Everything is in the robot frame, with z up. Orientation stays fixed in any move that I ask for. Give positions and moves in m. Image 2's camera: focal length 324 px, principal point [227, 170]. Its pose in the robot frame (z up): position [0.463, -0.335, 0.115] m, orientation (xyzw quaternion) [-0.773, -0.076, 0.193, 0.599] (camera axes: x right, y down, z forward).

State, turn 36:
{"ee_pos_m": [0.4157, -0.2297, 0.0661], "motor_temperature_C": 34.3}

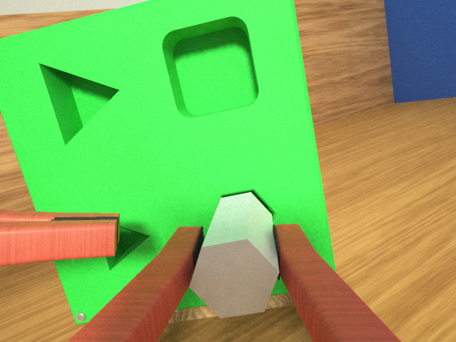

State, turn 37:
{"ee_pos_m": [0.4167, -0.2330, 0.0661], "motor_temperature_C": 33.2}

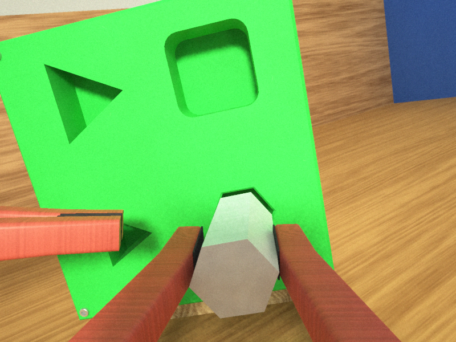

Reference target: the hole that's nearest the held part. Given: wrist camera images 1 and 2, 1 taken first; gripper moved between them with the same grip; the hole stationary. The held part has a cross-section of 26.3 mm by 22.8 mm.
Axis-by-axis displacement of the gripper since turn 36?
[0.0010, -0.0033, 0.0000]
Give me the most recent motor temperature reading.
33.2 C
